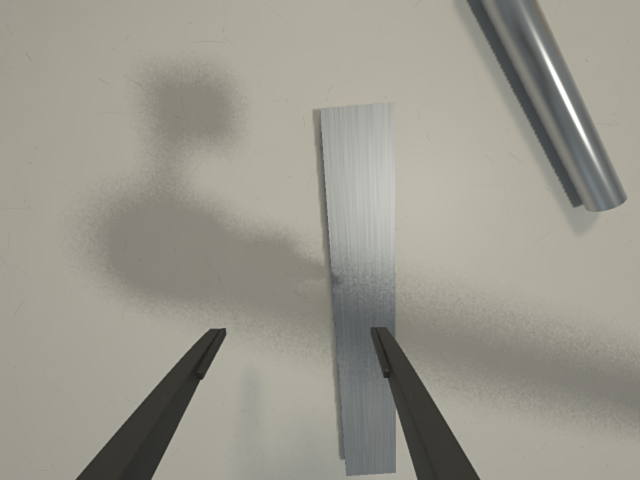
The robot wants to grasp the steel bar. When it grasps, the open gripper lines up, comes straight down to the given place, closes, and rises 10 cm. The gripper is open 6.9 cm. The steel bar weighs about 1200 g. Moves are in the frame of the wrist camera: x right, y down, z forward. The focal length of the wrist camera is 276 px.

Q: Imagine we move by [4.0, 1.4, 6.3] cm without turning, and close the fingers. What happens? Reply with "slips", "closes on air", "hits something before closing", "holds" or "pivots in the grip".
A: holds

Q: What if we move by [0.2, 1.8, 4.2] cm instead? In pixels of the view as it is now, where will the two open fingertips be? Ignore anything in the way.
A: [252, 337] and [361, 336]

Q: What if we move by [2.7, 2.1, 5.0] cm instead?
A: [293, 337] and [398, 337]

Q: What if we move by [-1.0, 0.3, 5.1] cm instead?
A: [237, 311] and [341, 310]

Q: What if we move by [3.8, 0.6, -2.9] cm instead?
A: [301, 373] and [485, 371]
